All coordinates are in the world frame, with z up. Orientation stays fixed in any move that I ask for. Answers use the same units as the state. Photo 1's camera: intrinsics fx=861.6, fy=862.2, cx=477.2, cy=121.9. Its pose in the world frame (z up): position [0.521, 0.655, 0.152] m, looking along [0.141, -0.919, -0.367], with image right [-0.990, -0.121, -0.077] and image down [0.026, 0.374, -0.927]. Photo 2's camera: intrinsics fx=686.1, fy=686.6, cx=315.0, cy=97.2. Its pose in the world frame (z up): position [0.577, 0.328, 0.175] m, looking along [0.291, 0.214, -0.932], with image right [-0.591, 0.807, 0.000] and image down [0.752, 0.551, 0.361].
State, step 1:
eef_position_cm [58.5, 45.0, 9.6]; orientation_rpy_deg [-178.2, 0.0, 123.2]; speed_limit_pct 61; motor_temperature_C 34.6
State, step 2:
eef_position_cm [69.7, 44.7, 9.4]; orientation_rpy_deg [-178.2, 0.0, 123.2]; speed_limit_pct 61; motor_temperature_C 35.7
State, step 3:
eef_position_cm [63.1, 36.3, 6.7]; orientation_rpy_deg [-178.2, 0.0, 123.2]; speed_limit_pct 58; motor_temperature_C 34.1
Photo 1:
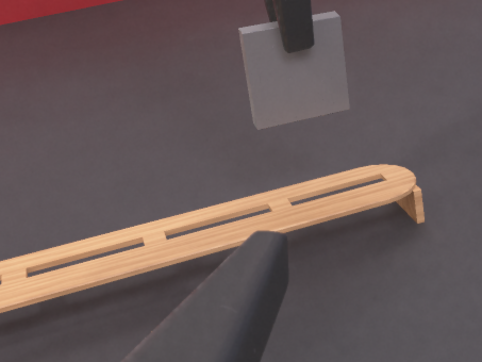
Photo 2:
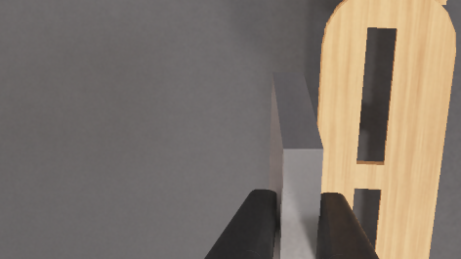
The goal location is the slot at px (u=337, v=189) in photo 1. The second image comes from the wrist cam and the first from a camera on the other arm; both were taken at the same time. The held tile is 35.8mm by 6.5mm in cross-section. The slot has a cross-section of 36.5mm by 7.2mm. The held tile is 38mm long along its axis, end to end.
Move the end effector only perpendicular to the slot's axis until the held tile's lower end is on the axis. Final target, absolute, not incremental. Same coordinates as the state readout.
[61.6, 37.9, 6.7]
